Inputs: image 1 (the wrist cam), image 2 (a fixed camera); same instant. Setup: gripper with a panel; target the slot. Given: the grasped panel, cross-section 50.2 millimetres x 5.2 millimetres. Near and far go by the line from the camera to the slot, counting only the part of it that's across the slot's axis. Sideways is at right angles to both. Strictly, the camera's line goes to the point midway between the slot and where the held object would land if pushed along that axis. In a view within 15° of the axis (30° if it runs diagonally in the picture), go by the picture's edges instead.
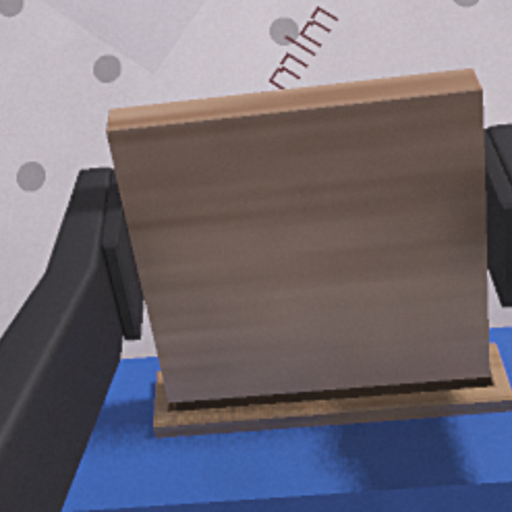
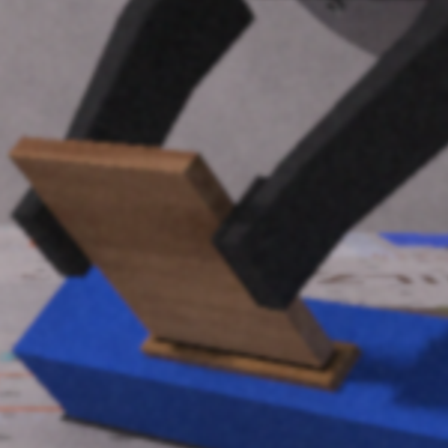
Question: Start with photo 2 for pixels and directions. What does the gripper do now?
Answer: It's lined up and straight, so guide it straight in.
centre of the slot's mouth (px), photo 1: [326, 382]
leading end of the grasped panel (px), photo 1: [324, 376]
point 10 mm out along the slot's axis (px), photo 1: [320, 337]
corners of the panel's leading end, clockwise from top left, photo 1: [169, 376], [481, 350], [490, 377], [168, 403]
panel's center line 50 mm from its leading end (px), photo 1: [291, 118]
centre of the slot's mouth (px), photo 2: [243, 345]
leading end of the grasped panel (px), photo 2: [240, 341]
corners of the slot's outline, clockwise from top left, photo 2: [167, 320], [340, 350], [325, 372], [152, 340]
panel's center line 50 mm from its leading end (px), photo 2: [108, 165]
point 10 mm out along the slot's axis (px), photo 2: [218, 312]
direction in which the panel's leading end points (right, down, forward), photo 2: [0.41, 0.60, 0.68]
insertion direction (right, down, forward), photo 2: [0.41, 0.60, 0.68]
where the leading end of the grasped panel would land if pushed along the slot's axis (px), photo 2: [243, 345]
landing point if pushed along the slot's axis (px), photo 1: [325, 382]

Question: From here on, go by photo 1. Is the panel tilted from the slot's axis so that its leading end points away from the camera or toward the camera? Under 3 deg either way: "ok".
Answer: ok
